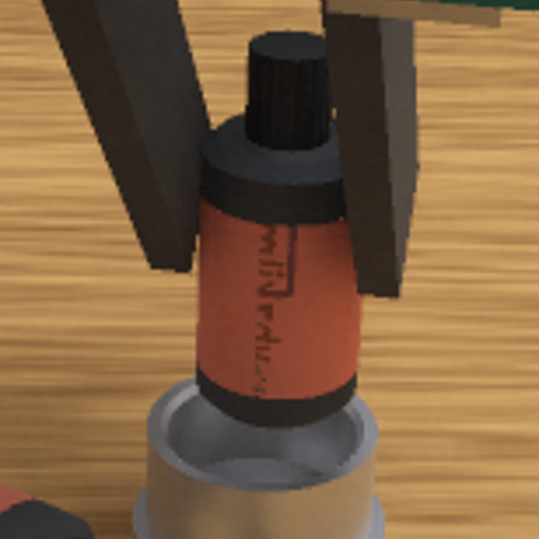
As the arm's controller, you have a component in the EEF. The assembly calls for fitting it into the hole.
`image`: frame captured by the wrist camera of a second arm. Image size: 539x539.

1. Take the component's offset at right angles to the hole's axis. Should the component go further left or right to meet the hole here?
left
